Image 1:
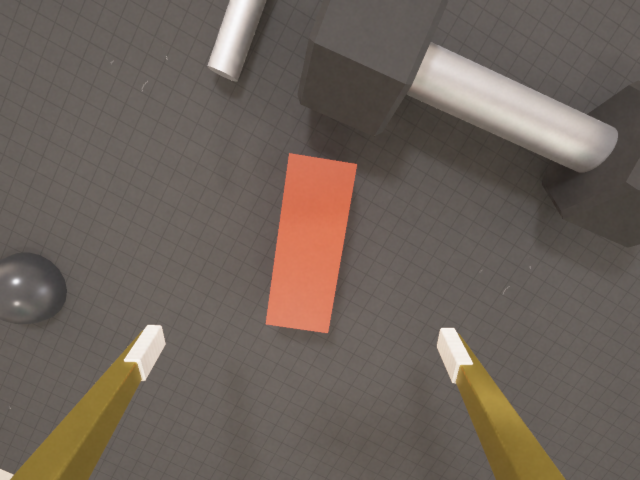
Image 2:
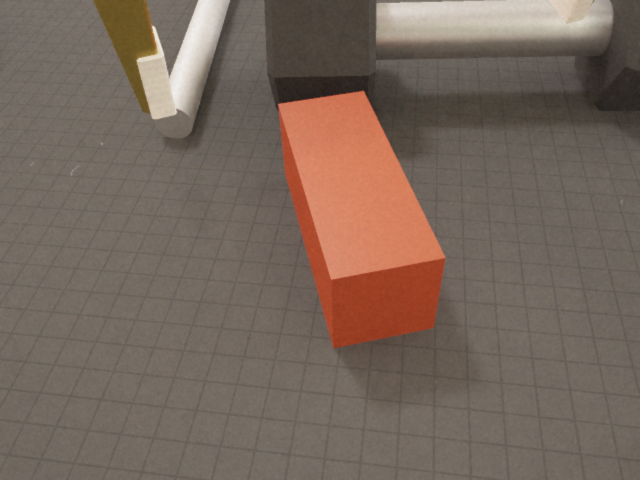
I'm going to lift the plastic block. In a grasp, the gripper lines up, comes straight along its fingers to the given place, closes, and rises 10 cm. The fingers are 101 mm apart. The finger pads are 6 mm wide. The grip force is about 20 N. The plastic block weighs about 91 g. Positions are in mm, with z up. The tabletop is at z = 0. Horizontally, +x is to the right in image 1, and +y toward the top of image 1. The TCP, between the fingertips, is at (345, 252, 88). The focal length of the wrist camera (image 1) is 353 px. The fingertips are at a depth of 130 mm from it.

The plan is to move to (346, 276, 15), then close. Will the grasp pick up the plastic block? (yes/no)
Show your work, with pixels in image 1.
Open fingertips: (218, 236) and (398, 239)
Their height above the table: 15 mm
Way in: clear.
The fingers overlap it by 21 mm from their tips.
Width at the pads: 34 mm
Once gripped, the pads press on it about 10° from head-on.
Weight: about 91 g
Center of mass: (310, 241)
The pads can hold that.
Answer: yes

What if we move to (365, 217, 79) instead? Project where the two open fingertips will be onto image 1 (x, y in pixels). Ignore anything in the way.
(228, 404) and (473, 405)

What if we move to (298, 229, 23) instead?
(132, 321) and (312, 322)

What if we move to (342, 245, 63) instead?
(184, 323) and (412, 326)

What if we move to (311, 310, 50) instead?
(113, 173) and (341, 177)

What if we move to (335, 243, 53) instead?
(178, 320) and (392, 322)

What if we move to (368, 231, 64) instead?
(243, 355) and (469, 357)

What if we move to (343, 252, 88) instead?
(160, 334) and (434, 337)
